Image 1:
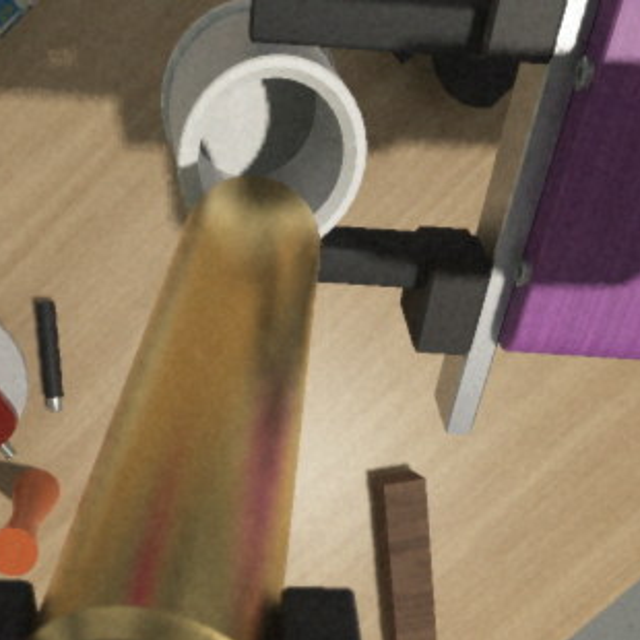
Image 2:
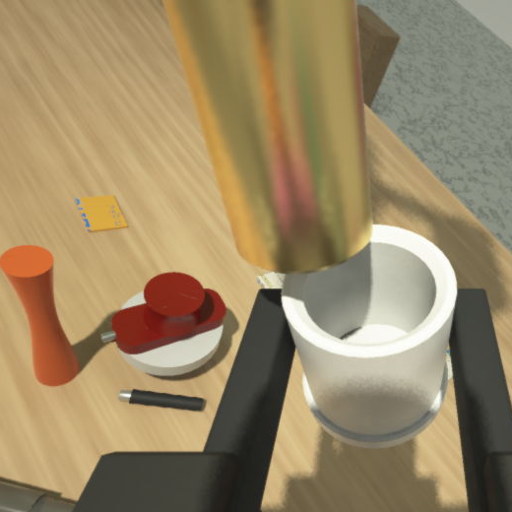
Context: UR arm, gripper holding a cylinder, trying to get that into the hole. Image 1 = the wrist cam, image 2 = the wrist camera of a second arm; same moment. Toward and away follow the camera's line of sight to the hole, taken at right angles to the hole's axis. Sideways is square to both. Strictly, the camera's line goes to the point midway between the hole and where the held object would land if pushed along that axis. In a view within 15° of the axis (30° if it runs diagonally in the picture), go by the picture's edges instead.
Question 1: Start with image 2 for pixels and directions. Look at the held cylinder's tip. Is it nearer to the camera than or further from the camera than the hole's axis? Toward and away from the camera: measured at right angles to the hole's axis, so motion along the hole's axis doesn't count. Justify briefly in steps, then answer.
Image 2: tip at (307, 242), hole at (369, 280)
Image 1: tip at (252, 242), hole at (272, 163)
Let g be the gap along the axis, d the offset away from image 2's camera, and s the offset to the right in image 2
s ≈ -10.5 mm
In image 2 it looks 8.0 mm out along the axis: 0.67 g + 0.74 d + 0.07 s = 8.0
In image 1 it looks -8.2 mm across the axis (right is positive): -0.96 d + 0.28 s = -8.2
Solving: g = 7.0 mm, d = 5.5 mm
Answer: Further

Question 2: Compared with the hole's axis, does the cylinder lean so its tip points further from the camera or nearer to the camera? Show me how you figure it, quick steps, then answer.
If it were straight, the cylinder would be seen about 48° from end-on
It's seen about 60° from end-on
Its rear end leans 60 - 48 = 12° further from the camera, so its tip points nearer to the camera
Answer: Nearer

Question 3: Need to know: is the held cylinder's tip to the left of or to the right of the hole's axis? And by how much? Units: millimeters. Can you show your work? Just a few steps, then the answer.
Tip at (307, 242), hole at (369, 280)
Gap along the axis ≈ 7.0 mm
Pushed straight in, it lands at (313, 268)
Its miss has a component of 54.0 px to the left
Scale that way ≈ 5.13 px/mm
Offset = 54.0 / 5.13 = 10.5 mm
Answer: Left, 10.5 mm
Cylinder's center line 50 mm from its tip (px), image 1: (216, 391)
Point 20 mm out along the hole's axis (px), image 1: (288, 205)
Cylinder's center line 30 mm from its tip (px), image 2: (275, 63)
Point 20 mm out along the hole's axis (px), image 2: (363, 196)
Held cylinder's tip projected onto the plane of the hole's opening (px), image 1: (248, 227)
